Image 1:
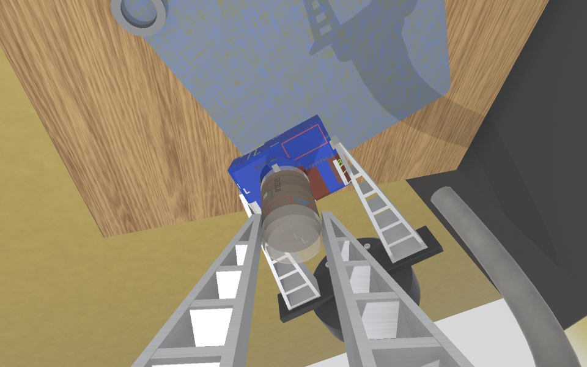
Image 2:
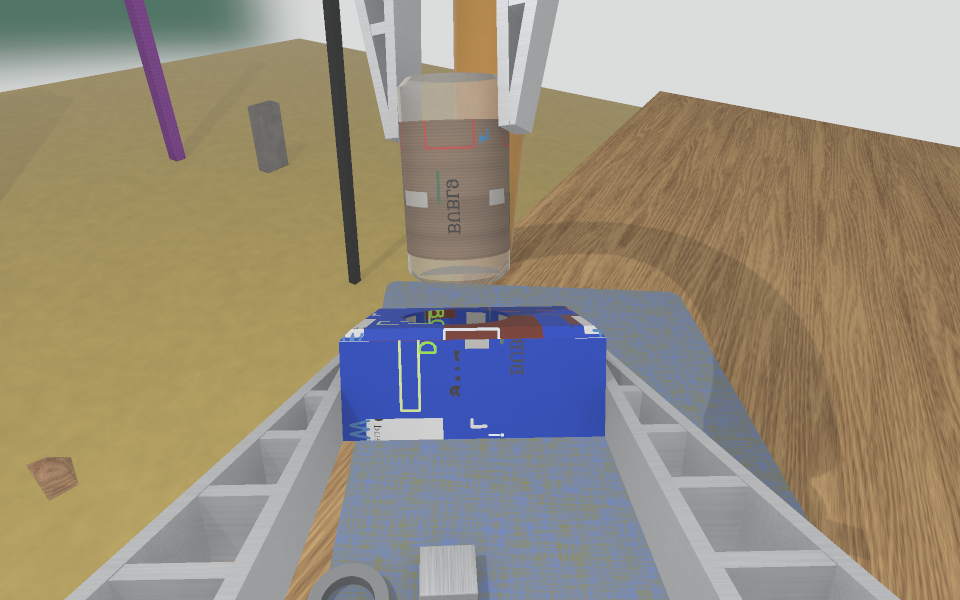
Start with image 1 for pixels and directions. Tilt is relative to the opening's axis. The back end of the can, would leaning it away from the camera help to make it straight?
No

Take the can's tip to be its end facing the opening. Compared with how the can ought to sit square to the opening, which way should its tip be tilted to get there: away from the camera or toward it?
Away from the camera

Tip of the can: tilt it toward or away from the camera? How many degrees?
Away, 10.1°

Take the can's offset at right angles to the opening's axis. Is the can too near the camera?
Yes

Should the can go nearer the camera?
No

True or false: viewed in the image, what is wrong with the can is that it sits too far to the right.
True

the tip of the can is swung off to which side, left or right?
left

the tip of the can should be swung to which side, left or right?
right

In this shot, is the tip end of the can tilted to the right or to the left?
It's tilted to the left.
